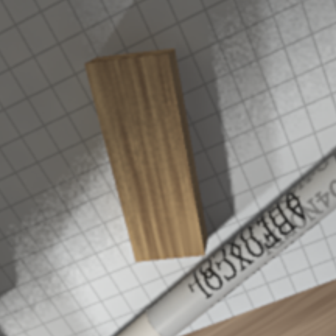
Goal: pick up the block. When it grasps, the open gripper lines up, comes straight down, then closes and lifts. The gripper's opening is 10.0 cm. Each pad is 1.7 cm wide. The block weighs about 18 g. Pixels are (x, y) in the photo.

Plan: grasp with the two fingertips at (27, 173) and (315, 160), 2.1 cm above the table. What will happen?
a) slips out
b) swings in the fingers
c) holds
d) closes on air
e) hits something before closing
d
